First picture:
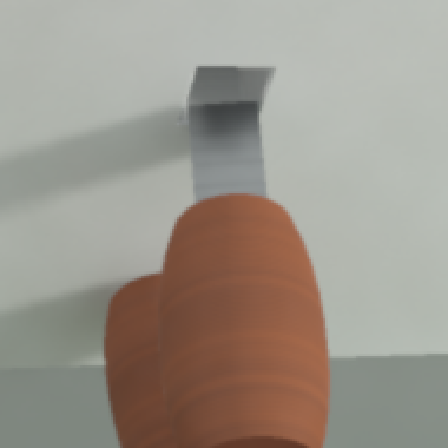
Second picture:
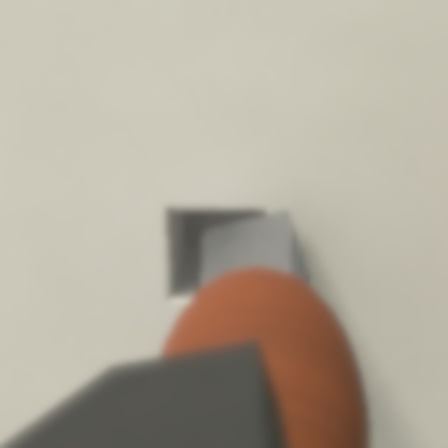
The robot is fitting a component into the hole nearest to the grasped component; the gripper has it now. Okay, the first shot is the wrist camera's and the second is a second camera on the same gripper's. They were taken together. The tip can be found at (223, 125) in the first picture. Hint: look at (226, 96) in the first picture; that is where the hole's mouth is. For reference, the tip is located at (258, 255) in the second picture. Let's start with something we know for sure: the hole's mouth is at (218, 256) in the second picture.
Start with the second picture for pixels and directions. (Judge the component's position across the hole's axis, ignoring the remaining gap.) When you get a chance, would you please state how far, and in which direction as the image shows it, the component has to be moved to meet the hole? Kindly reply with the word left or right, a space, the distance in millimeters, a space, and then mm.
left 2.7 mm

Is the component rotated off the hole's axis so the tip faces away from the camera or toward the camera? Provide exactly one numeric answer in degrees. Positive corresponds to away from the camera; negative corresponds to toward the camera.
-7

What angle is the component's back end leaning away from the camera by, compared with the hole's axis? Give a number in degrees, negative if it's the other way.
7

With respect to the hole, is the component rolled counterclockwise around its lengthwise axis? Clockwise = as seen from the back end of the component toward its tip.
Yes

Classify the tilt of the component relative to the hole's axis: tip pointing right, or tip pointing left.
Left

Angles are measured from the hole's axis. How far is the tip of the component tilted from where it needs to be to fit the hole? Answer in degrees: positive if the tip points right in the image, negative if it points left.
-4°

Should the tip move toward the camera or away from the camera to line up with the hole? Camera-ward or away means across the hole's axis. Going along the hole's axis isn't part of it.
Away

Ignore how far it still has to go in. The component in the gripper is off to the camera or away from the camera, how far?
To the camera, 0.7 mm.
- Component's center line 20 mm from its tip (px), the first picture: (240, 321)
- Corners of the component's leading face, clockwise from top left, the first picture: (187, 104), (257, 99), (258, 145), (190, 150)
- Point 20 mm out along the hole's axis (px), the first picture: (278, 288)
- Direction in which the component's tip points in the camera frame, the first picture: [-0.08, -0.87, 0.48]
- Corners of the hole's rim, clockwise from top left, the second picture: (168, 209), (266, 211), (266, 301), (171, 299)
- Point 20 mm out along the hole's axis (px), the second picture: (197, 372)
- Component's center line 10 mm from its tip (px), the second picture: (258, 328)
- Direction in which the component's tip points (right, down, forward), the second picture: [-0.09, -0.53, 0.84]
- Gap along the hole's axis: 0.6 mm
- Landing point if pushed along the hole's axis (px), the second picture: (258, 252)
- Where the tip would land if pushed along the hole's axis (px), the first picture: (222, 119)
